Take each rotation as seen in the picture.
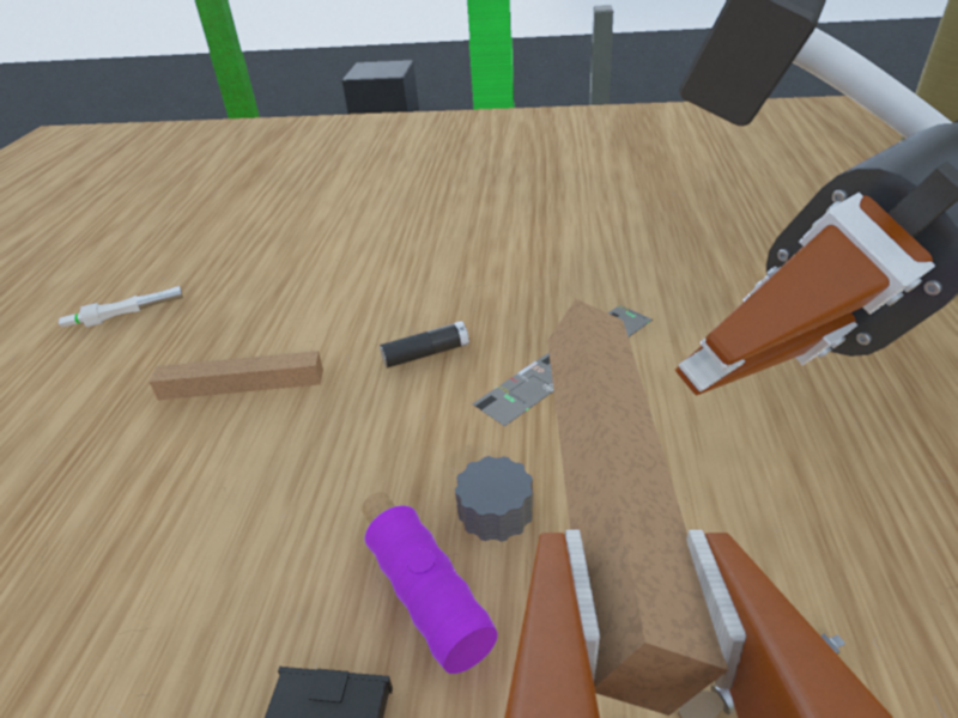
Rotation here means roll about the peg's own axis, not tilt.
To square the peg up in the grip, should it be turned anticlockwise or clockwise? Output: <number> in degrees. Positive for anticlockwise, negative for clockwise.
26.8
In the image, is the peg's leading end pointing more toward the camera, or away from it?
Away
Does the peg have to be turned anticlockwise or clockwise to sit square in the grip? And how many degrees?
Anticlockwise, 26.8 degrees
